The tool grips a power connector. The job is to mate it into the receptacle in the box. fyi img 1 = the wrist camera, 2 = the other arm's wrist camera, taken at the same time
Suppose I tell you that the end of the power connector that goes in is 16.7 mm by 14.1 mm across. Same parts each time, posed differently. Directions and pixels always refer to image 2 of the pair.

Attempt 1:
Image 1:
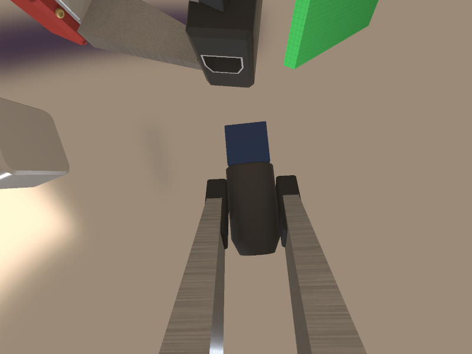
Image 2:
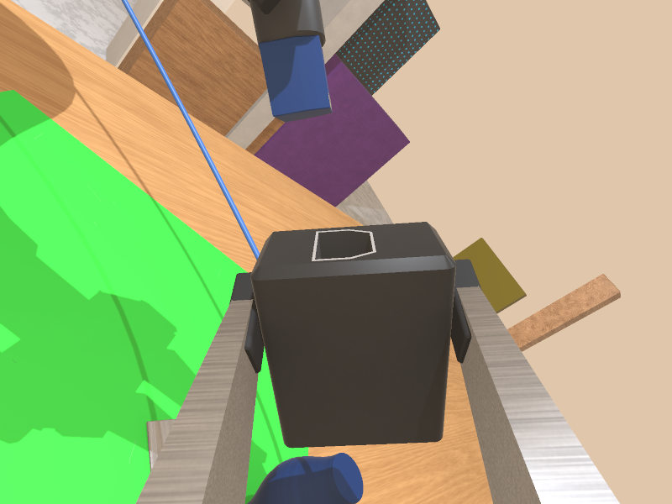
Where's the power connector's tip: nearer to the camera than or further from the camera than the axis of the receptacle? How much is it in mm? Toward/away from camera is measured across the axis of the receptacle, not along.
Further, 14.4 mm

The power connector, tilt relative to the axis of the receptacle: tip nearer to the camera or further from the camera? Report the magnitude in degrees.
Nearer, 11°

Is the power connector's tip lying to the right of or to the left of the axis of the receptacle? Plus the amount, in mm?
Left, 7.3 mm
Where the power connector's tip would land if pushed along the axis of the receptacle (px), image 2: (316, 225)
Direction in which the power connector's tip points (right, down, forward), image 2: [0.16, 0.95, 0.25]

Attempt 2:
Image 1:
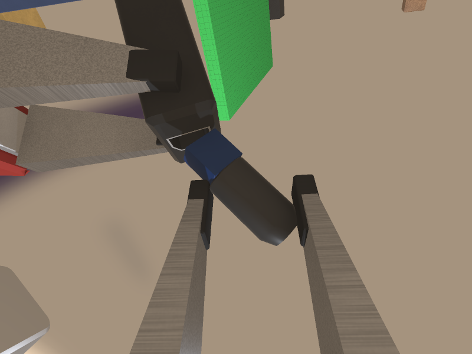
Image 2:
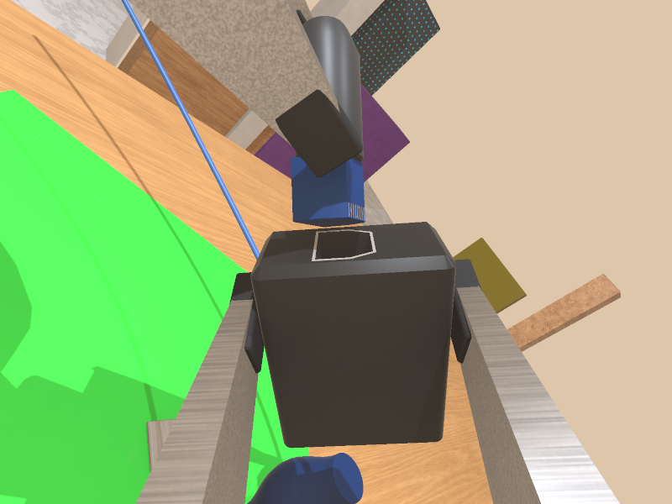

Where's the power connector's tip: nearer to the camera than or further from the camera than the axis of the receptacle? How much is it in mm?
Further, 2.1 mm

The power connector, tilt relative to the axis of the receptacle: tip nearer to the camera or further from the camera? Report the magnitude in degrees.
Nearer, 28°

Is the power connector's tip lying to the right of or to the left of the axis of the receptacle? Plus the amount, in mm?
Left, 2.6 mm
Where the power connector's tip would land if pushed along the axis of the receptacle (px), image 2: (333, 240)
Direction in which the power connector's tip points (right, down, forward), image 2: [0.04, 1.00, -0.04]

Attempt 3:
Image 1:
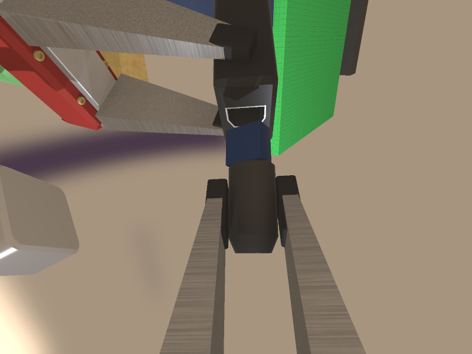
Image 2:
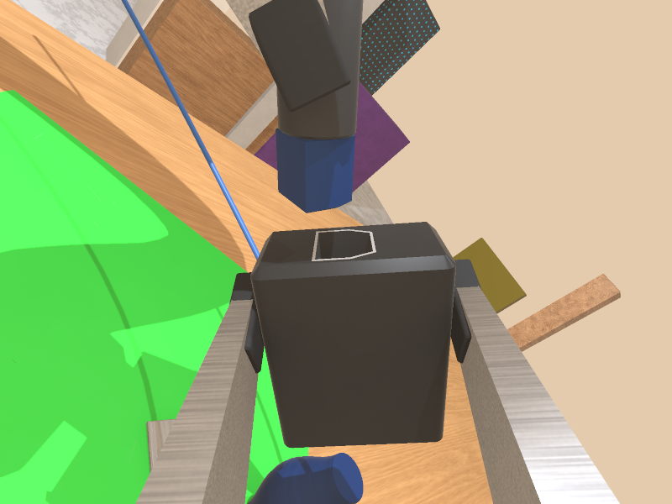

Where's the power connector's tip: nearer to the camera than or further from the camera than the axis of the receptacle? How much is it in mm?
Further, 2.2 mm

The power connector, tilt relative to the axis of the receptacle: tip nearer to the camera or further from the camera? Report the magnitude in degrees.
Further, 2°

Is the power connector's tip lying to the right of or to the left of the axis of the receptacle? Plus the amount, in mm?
Left, 6.2 mm
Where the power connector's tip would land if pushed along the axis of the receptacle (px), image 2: (320, 241)
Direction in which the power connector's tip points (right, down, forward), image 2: [-0.03, 0.89, 0.46]

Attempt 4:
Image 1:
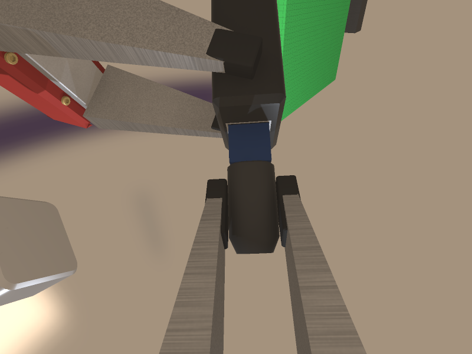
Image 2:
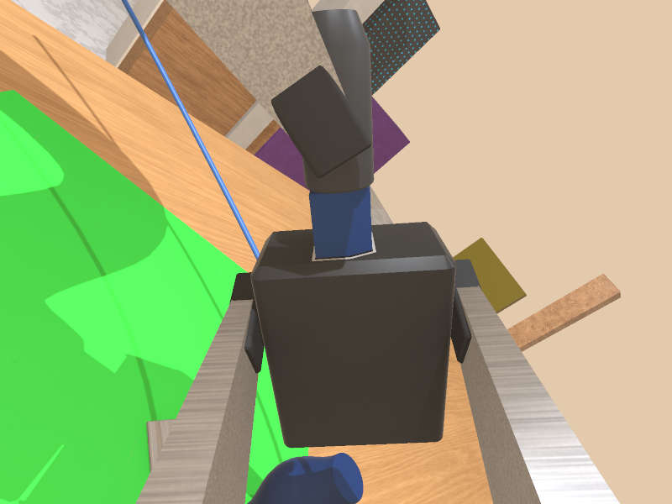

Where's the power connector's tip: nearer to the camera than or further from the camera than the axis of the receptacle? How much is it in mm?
0.0 mm

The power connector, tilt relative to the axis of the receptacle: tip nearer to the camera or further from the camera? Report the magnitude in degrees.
0°

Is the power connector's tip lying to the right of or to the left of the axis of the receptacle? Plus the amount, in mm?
0.0 mm
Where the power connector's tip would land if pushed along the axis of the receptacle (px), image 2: (344, 243)
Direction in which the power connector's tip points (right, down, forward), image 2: [0.07, 0.90, 0.43]

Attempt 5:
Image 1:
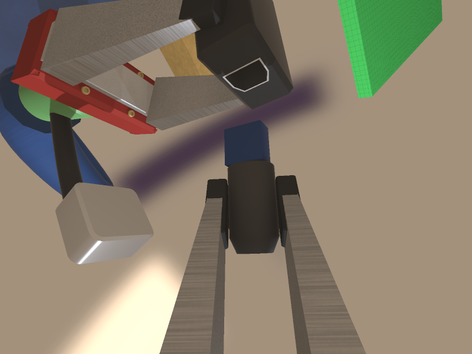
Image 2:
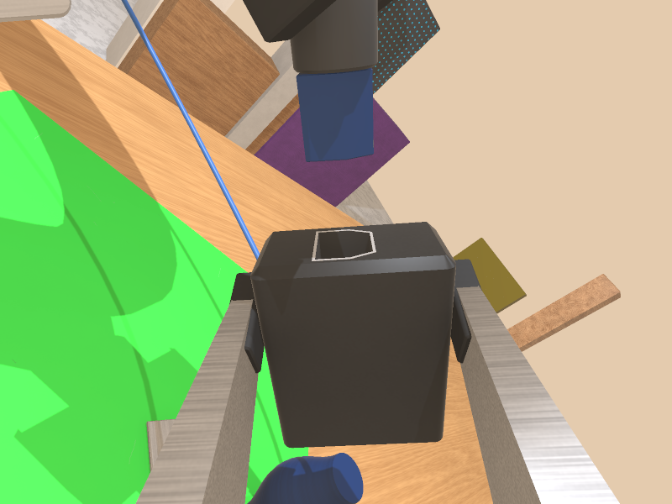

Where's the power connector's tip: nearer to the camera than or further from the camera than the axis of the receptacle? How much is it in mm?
Nearer, 4.5 mm

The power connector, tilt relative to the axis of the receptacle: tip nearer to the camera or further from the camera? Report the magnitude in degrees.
Further, 6°

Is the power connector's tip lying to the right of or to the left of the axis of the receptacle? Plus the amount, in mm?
Right, 0.8 mm
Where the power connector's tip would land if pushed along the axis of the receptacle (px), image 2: (347, 250)
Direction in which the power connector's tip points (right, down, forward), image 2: [0.07, 0.85, 0.53]
